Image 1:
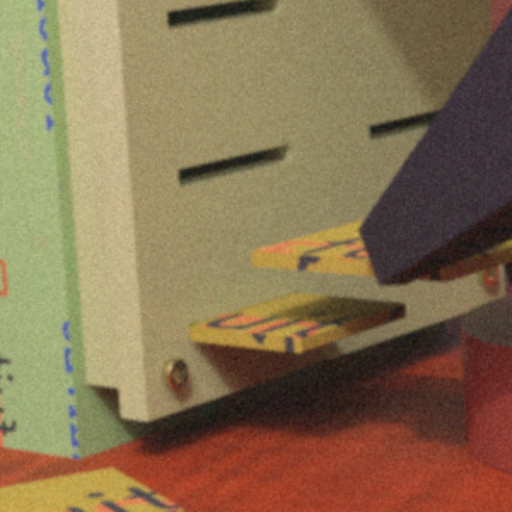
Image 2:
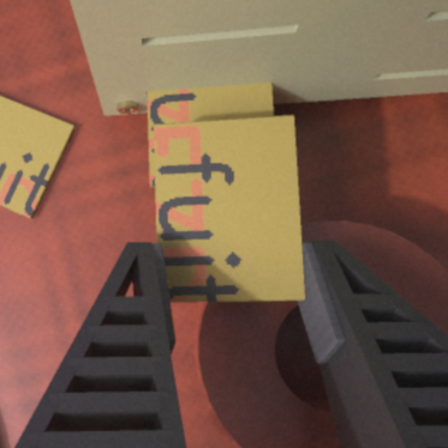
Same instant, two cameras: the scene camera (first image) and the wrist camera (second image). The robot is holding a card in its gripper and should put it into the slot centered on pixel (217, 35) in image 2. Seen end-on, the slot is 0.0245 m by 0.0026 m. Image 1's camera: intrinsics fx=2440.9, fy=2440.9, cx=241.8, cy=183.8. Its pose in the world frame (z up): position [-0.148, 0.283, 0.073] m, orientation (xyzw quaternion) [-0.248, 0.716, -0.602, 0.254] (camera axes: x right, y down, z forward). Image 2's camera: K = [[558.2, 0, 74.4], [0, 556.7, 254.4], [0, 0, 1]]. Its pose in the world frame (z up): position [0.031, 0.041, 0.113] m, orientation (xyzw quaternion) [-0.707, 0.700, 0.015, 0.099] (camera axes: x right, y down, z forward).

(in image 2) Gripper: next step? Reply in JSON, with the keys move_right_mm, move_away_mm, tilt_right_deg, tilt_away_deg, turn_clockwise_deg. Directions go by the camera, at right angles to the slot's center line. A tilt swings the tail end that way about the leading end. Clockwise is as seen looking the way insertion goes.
{"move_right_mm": 0.0, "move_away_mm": -10.6, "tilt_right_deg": 0, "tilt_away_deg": 0, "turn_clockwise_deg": 0}

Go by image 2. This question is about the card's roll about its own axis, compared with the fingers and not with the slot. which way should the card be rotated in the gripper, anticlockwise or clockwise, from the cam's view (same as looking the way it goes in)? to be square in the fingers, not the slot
clockwise

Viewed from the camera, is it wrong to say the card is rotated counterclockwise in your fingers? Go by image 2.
No
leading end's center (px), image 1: (306, 242)
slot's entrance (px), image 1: (236, 165)
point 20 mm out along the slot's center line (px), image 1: (350, 171)
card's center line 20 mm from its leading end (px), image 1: (424, 251)
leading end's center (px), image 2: (221, 121)
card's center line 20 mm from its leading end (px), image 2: (226, 232)
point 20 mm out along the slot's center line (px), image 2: (223, 155)
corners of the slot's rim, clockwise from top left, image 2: (141, 38), (299, 24), (295, 32), (142, 46)
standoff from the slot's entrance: 10.7 mm
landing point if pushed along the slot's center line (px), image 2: (219, 64)
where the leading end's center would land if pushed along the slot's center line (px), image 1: (246, 238)
